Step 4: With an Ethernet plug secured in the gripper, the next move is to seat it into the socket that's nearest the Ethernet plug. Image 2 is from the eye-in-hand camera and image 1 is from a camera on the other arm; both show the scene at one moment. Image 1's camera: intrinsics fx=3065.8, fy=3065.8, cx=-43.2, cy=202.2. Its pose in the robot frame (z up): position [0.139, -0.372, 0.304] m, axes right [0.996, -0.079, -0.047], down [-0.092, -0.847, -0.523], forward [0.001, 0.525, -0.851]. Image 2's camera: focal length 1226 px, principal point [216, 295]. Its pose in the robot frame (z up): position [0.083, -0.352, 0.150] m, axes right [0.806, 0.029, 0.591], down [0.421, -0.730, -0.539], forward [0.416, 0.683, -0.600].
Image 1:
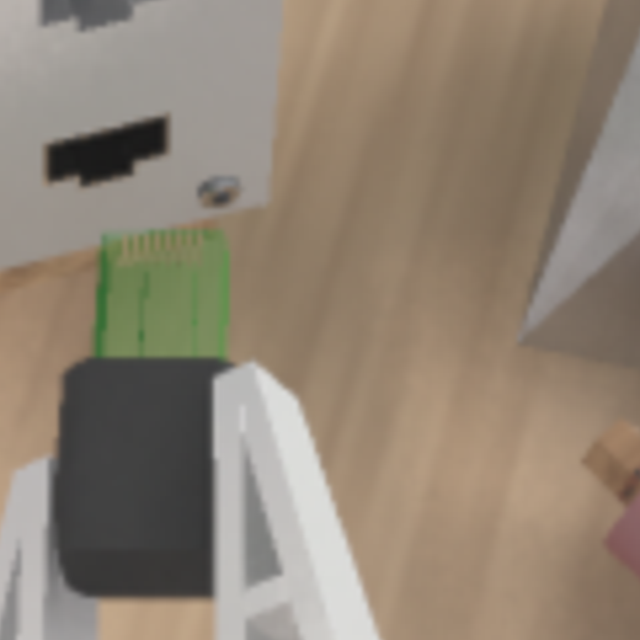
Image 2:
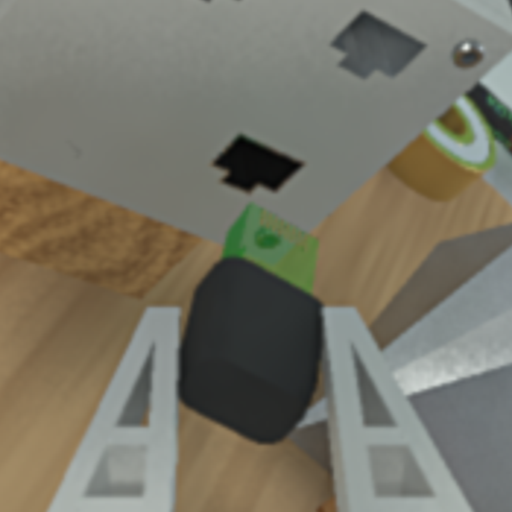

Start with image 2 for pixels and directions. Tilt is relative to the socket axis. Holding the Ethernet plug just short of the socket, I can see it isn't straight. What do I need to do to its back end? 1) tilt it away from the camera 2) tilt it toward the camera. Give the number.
1
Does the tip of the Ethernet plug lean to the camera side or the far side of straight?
It leans to the far side, by 15.0°.
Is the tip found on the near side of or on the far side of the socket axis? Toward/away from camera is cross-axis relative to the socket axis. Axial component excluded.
Far side
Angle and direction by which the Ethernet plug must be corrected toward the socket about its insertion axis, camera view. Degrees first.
6.6° clockwise
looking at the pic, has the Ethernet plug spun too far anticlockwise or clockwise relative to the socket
anticlockwise
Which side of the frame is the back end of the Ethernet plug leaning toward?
Left
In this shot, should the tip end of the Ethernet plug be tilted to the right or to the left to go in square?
It should be tilted to the left.
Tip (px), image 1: [166, 247]
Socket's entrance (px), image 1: [106, 149]
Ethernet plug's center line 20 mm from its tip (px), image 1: [155, 433]
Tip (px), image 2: [273, 235]
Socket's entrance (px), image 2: [258, 164]
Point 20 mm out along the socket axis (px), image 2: [277, 270]
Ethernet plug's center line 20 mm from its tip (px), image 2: [255, 326]
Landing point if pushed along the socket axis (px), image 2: [263, 179]
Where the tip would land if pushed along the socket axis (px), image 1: [134, 155]
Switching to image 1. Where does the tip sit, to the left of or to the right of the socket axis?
Right
